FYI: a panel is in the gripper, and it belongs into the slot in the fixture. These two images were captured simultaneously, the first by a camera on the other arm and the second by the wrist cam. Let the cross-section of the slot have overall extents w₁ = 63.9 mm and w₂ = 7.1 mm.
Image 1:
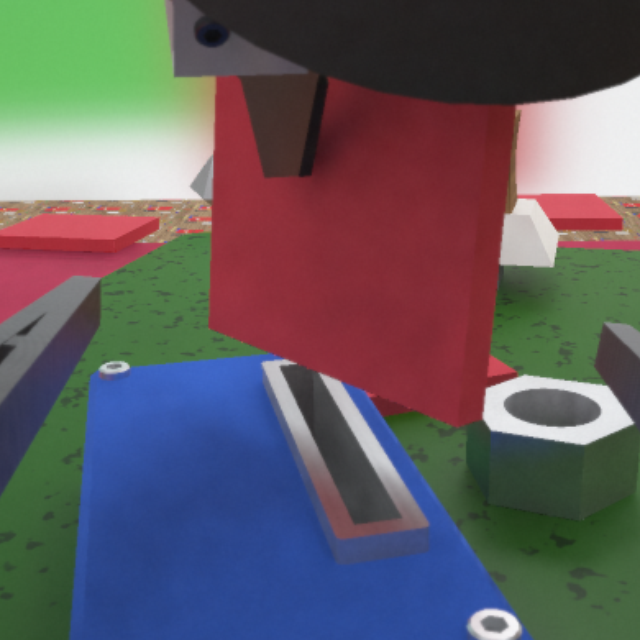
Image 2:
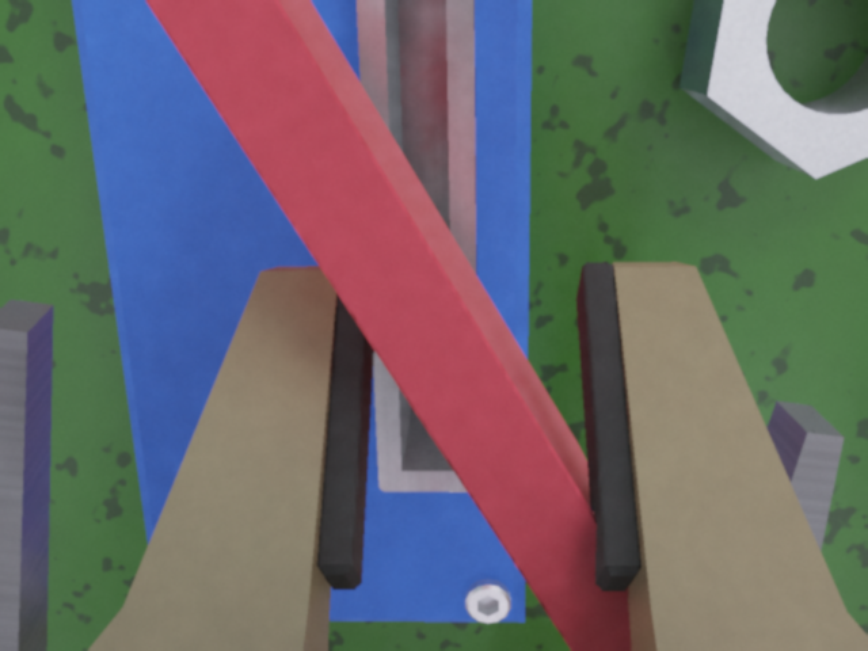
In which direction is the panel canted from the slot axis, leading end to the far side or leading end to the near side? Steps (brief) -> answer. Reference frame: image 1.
Leading end at (328, 368)
30 mm back along its center line: (338, 195)
If it were straight, that would be at (324, 197)
The difference has a component of 2.2 px to the far side
At about 1.12 px/mm, that's 2.2 / 1.12 = 2.0 mm
Its rear end leans asin(2.0 / 30) = 4° that way, so its leading end points to the near side
So: Near side
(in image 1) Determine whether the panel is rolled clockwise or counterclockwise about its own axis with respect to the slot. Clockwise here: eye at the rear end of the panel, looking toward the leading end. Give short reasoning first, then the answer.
Across its leading end, its midline runs from (315, 371) to (340, 365)
Matched to the slot, that would run from (311, 368) to (345, 368)
So it's rolled about 30° counterclockwise
So: Counterclockwise
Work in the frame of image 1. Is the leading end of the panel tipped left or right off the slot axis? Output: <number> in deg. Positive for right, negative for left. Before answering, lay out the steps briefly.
Leading end at (328, 368)
30 mm back along its center line: (338, 195)
If it were straight, that would be at (324, 197)
The difference has a component of 14.8 px right
At about 6.1 px/mm, that's 14.8 / 6.1 = 2.4 mm
Its rear end leans asin(2.4 / 30) = 5° that way, so its leading end points left
So: -5
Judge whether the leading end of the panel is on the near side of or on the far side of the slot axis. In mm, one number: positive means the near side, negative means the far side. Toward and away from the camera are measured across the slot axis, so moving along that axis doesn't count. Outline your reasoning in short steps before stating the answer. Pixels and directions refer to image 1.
Image 1: leading end at (328, 368), slot at (329, 427)
Image 2: leading end at (421, 236), slot at (421, 238)
Let g be the gap along the axis, d the offset away from image 1's camera, and s the offset to the right in image 1
s ≈ 0.0 mm
In image 1 it looks 10.1 mm out along the axis: 0.91 g + 0.42 d = 10.1
In image 2 it looks -0.3 mm out along the axis: 0.23 g - 0.97 d - 0.05 s = -0.3
Solving: g = 9.9 mm, d = 2.7 mm
So: -2.7
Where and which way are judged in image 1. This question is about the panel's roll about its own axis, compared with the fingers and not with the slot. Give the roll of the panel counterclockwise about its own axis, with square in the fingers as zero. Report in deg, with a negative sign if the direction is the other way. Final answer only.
30
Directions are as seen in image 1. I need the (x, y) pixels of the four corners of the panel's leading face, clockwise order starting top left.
(208, 329), (233, 325), (482, 420), (457, 428)
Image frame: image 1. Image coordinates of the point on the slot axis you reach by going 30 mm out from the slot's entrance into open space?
(325, 260)
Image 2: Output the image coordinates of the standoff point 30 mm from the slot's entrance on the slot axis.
(403, 311)
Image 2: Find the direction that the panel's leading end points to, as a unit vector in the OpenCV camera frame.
[-0.05, -0.27, 0.96]
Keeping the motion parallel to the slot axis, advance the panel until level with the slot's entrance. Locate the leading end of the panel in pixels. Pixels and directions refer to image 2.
(425, 218)
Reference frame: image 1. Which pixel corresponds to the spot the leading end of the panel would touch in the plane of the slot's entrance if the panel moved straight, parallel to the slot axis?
(329, 421)
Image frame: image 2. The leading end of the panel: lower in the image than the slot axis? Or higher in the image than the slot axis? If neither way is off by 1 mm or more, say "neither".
Higher
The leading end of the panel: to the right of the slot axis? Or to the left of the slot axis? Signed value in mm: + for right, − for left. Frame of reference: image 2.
0.5
